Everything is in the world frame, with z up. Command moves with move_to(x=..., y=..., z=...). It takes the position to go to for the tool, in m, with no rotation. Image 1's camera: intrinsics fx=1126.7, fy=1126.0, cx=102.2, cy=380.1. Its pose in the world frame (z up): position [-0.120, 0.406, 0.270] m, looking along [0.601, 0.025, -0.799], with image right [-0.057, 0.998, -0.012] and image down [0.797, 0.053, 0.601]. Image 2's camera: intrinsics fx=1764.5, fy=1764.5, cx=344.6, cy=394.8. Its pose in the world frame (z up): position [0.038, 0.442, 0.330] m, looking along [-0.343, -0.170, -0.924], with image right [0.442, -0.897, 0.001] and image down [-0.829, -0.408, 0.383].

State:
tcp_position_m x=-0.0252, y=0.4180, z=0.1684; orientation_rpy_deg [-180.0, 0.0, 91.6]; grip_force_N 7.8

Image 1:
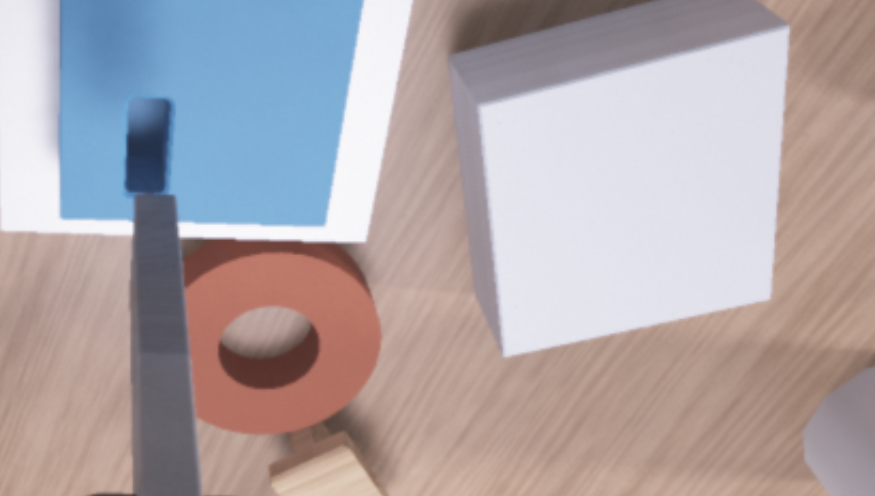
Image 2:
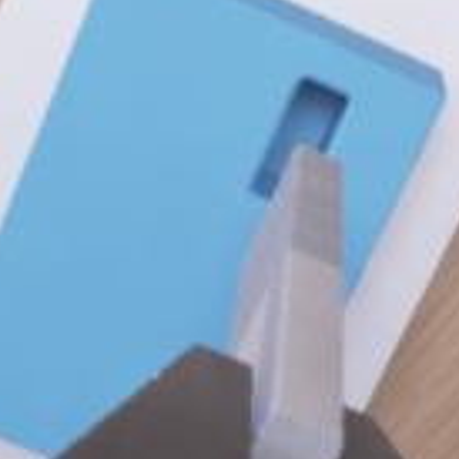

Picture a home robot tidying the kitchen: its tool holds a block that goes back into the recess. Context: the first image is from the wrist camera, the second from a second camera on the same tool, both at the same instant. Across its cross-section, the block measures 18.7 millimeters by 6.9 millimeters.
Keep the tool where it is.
move_to(x=-0.0252, y=0.4180, z=0.1684)
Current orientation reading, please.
[-180.0, 0.0, 91.6]
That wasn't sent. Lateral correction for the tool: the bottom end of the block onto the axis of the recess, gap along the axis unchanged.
move_to(x=-0.0253, y=0.4178, z=0.1684)
